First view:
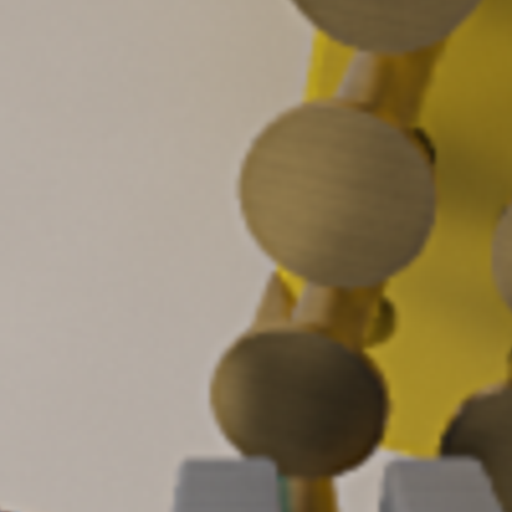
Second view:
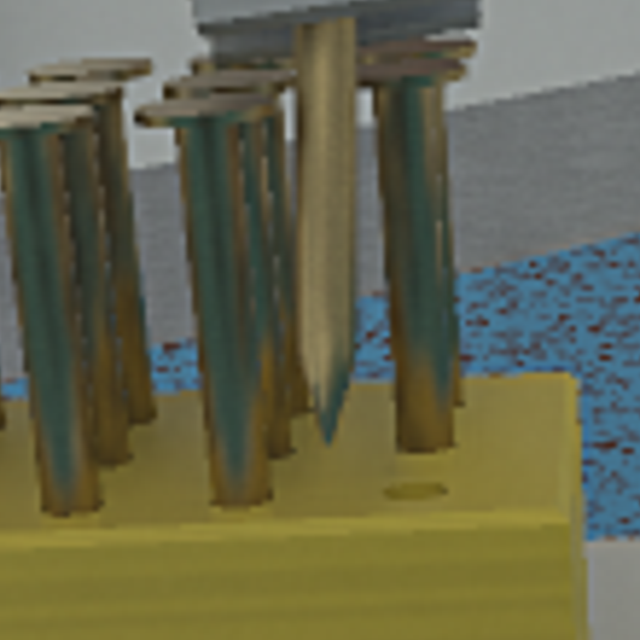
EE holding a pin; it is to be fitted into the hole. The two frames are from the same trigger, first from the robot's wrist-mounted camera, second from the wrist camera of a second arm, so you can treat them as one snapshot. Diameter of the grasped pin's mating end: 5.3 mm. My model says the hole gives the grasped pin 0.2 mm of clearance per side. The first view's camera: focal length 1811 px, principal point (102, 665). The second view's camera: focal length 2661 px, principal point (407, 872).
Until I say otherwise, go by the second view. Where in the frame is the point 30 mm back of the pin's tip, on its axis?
(325, 78)

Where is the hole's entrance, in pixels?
(414, 491)

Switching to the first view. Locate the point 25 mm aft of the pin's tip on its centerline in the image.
(298, 491)

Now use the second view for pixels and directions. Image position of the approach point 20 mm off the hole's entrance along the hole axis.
(398, 261)

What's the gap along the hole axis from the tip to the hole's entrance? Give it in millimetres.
6.4 mm

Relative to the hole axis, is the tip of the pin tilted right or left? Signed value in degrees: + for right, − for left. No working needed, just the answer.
-4

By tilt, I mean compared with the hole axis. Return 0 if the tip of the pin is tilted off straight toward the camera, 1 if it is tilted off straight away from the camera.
0

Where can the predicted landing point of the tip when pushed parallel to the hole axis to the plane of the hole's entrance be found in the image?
(334, 517)

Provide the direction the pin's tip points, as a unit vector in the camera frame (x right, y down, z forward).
[0.01, 0.99, 0.11]

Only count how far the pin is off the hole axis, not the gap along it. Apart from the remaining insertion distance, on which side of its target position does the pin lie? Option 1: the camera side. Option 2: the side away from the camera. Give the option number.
1

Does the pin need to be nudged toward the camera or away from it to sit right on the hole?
Away from it

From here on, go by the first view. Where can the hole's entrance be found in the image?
(364, 318)

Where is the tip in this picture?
(275, 274)

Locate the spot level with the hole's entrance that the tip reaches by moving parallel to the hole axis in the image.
(293, 233)

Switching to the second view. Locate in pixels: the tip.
(328, 444)

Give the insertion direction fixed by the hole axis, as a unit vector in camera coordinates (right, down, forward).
[0.07, 0.91, 0.41]

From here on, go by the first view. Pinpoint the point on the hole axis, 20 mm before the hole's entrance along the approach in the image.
(309, 462)
